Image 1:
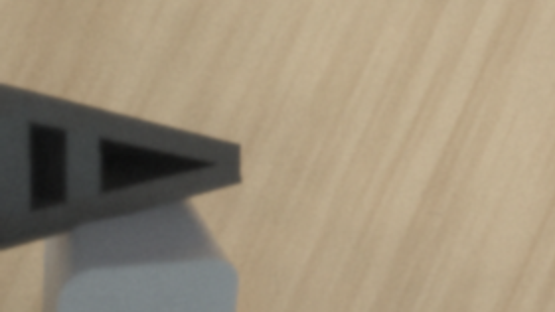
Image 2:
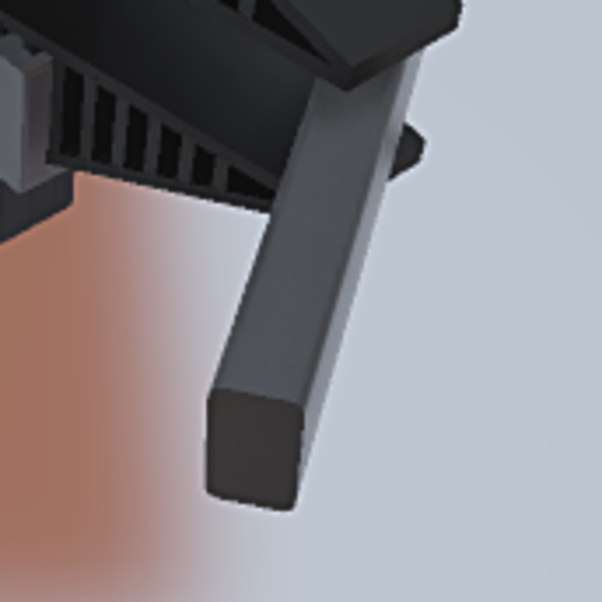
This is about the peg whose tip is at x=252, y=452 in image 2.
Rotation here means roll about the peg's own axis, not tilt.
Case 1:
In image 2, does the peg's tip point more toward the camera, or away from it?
toward
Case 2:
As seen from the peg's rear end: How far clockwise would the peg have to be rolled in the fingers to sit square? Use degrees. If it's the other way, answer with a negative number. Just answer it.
-5.3
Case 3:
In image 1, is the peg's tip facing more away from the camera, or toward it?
away
